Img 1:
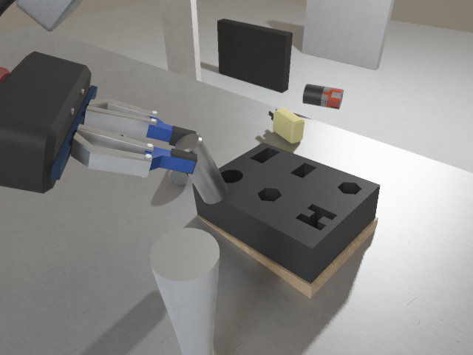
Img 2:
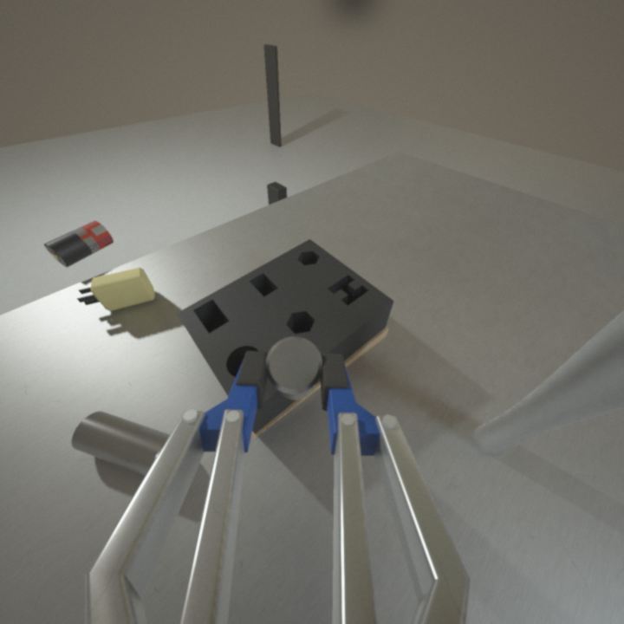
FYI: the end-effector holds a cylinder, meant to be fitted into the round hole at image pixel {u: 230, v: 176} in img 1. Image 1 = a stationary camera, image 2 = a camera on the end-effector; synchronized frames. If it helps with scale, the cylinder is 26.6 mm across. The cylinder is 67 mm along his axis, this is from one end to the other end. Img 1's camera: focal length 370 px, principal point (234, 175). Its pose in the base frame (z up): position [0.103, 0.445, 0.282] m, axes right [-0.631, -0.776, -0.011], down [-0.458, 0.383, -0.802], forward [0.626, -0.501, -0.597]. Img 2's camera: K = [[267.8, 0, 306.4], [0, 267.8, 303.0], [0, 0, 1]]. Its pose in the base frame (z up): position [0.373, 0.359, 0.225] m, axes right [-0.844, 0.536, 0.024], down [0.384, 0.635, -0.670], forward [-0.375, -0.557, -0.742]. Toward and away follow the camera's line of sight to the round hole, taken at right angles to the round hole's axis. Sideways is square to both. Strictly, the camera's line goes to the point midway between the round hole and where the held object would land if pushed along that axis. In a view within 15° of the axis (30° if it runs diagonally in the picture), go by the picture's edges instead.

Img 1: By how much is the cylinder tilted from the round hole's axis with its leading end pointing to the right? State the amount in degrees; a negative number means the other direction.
16

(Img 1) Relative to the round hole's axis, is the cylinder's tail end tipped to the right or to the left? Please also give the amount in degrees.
left, 16°

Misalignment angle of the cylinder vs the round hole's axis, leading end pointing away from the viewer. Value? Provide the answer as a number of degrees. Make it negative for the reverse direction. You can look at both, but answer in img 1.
5

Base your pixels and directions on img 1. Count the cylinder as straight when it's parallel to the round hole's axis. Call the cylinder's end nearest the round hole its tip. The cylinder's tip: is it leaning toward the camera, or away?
away

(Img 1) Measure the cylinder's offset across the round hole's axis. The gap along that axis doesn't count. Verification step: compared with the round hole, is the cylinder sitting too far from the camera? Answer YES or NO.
NO

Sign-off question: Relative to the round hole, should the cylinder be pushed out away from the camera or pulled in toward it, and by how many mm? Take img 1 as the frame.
Out away from the camera, 40.2 mm

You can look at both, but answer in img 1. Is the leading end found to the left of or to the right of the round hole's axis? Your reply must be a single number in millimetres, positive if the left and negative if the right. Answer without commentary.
16.9

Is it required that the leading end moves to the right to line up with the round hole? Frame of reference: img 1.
yes
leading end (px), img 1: (216, 195)
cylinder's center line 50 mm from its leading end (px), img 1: (195, 156)
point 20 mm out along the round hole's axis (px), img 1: (229, 160)
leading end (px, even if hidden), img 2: (295, 379)
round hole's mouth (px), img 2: (244, 361)
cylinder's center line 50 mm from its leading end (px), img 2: (294, 369)
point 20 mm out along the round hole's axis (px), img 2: (237, 348)
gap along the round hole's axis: 5.7 mm
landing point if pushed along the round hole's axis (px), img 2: (295, 382)
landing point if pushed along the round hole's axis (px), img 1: (216, 200)

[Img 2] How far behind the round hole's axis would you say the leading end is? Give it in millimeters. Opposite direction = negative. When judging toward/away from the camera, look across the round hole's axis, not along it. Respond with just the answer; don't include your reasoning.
-32.6
